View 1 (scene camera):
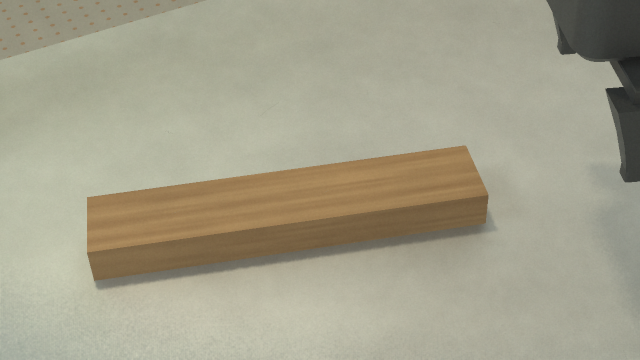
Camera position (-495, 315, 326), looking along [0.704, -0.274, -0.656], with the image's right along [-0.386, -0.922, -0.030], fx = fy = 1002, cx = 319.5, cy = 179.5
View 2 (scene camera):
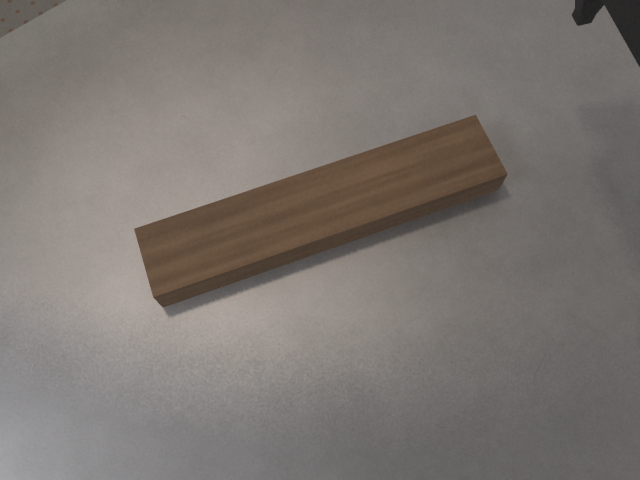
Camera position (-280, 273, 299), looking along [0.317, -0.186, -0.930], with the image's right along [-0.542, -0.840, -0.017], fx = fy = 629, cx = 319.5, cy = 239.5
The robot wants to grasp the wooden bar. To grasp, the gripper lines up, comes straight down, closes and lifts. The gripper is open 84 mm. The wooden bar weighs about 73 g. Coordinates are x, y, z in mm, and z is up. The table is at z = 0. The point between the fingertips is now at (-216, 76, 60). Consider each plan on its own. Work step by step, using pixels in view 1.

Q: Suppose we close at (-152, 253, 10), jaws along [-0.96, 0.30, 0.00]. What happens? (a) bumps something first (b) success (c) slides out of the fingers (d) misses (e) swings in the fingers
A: Open fingertips: (178, 159) and (176, 282)
Their height above the table: 10 mm
Way in: clear.
The fingers overlap it by 8 mm from their tips.
Width at the pads: 36 mm
Once gripped, the pads press on it head-on.
Weight: about 73 g
Center of mass: (287, 210), 51 mm horizontally from the middle of where it's gripped
The pads can hold that.
Answer: b

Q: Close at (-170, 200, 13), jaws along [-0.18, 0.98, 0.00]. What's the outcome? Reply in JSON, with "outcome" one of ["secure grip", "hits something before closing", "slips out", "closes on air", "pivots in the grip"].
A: Open fingertips: (217, 239) and (370, 168)
Their height above the table: 13 mm
Way in: a finger hits the wooden bar at (200, 233).
Answer: {"outcome": "hits something before closing"}

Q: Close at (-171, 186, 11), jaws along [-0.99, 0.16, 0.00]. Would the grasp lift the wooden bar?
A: Open fingertips: (304, 145) and (347, 261)
Their height above the table: 11 mm
Way in: clear.
The fingers overlap it by 7 mm from their tips.
Width at the pads: 36 mm
Once gripped, the pads press on it head-on.
Weight: about 73 g
Center of mass: (287, 210), 18 mm horizontally from the middle of where it's gripped
The pads can hold that.
Answer: Yes.

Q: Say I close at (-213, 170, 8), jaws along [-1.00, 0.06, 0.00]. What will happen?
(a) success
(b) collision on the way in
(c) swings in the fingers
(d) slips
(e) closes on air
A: Open fingertips: (362, 194) and (434, 320)
Their height above the table: 8 mm
Way in: a finger hits the wooden bar at (364, 169).
Answer: b

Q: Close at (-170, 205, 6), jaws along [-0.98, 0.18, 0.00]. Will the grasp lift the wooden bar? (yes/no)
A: Open fingertips: (272, 162) and (307, 282)
Their height above the table: 6 mm
Way in: clear.
The fingers overlap it by 12 mm from their tips.
Width at the pads: 36 mm
Once gripped, the pads press on it head-on.
Weight: about 73 g
Center of mass: (287, 210), 1 mm horizontally from the middle of where it's gripped
The pads can hold that.
Answer: yes
